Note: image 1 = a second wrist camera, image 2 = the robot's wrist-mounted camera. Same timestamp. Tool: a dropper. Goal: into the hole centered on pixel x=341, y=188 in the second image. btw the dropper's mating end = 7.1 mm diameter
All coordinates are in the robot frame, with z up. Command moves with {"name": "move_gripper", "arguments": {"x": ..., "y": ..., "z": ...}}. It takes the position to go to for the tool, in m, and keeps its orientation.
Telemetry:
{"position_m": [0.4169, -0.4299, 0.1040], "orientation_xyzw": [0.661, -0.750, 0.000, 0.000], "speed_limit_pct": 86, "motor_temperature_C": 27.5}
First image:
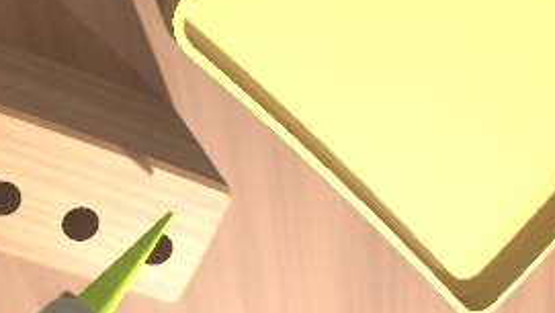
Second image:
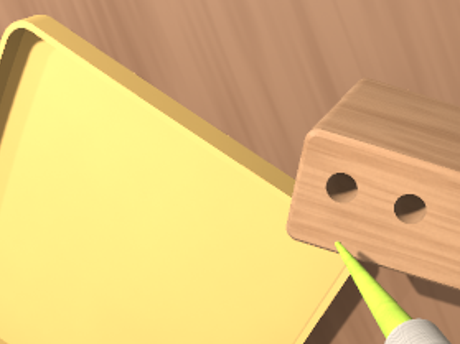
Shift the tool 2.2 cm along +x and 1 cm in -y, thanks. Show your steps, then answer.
Now at [0.4169, -0.4299, 0.1040]
Move by [0.0220, -0.0100, 0.0000]
x: 0.4169 + 0.0220 = 0.4389
y: -0.4299 - 0.0100 = -0.4399
z: 0.1040 + 0.0000 = 0.1040
So: {"name": "move_gripper", "arguments": {"x": 0.4389, "y": -0.4399, "z": 0.1040}}
